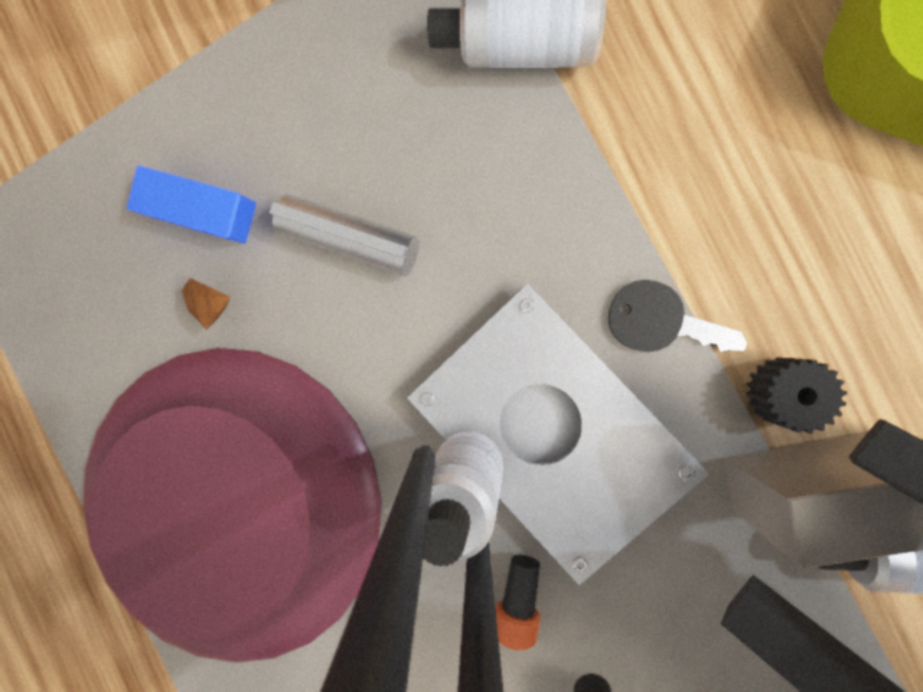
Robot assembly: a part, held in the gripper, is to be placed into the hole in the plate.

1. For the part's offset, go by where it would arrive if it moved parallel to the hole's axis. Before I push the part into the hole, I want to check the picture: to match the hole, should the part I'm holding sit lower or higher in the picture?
higher

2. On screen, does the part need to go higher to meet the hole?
Yes

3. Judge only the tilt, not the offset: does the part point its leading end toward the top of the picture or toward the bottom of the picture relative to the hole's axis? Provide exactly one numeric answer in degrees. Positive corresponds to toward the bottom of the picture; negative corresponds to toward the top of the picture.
-4

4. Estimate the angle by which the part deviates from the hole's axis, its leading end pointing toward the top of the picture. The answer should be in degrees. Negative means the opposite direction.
4

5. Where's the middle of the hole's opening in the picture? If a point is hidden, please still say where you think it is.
[540, 424]

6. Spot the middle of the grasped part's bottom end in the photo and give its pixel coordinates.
[470, 463]

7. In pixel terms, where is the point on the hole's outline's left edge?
[499, 423]

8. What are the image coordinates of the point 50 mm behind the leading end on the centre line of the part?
[446, 525]

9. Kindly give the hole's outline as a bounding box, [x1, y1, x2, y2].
[499, 384, 582, 465]

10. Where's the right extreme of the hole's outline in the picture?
[582, 425]

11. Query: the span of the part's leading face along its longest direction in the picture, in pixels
57 px

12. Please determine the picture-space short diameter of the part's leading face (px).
54 px

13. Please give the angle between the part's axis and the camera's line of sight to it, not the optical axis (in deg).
20 deg

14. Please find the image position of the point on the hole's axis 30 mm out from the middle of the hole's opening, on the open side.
[544, 443]

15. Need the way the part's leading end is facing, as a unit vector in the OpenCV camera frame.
[0.13, -0.09, 0.99]

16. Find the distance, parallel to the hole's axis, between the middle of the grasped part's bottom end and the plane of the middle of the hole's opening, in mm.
Unclear from nearly end-on: probably 0 to 8 mm. A side view would help.

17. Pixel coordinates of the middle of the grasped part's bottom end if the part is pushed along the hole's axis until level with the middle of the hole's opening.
[470, 461]

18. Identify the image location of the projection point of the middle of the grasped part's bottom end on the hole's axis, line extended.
[540, 425]
